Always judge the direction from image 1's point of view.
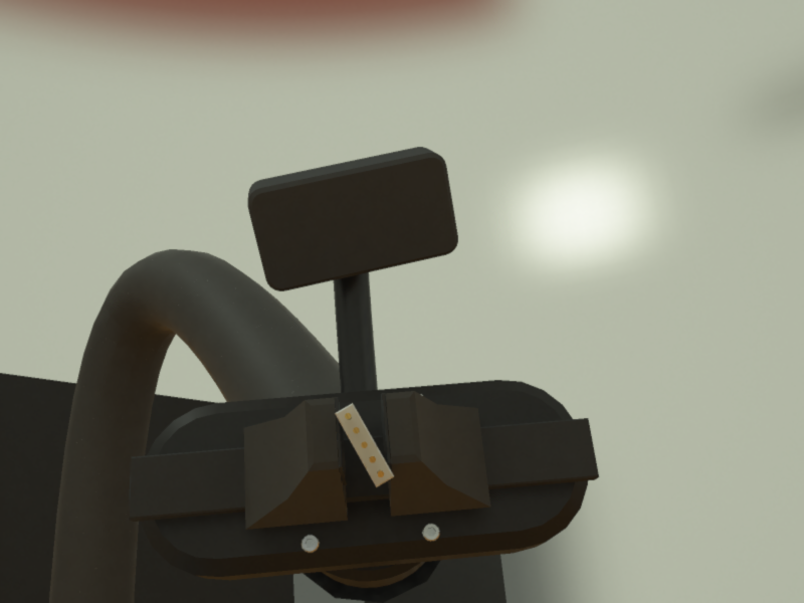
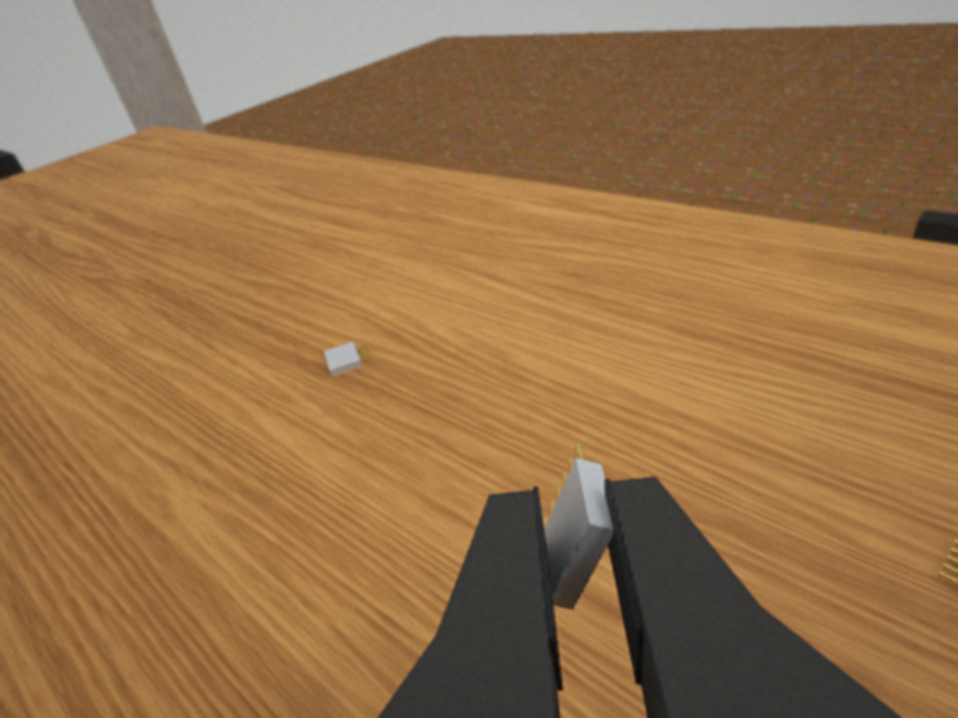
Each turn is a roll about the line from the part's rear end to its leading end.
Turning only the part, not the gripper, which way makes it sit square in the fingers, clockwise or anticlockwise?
clockwise
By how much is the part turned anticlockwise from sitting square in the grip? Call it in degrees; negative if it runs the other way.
+25
